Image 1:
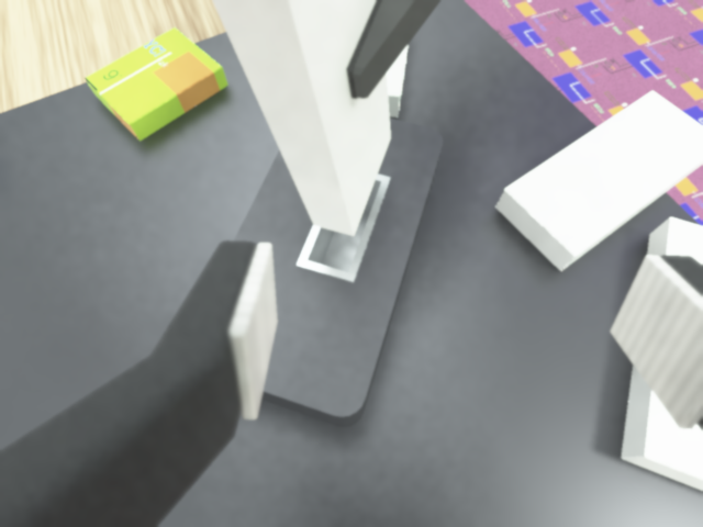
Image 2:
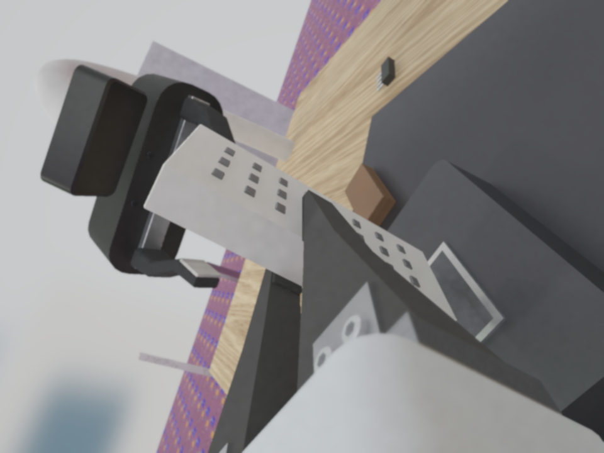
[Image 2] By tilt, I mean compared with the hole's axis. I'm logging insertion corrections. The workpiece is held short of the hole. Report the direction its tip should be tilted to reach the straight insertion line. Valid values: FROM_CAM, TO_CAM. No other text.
FROM_CAM
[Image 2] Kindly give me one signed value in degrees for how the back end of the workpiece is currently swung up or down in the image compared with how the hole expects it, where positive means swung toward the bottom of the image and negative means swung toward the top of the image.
-7°
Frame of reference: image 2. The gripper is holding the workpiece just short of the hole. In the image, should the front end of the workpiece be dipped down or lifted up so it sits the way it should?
up
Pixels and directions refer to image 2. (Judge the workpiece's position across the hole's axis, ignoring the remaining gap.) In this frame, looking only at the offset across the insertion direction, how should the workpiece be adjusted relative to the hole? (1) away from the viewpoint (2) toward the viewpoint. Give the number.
1
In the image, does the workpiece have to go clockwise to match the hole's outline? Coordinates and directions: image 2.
No.
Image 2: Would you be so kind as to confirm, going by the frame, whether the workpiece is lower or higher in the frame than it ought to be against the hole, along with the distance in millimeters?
Lower, 5 mm
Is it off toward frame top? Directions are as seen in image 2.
No
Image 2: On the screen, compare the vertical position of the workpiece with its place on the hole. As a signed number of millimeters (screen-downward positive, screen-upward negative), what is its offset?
+5 mm
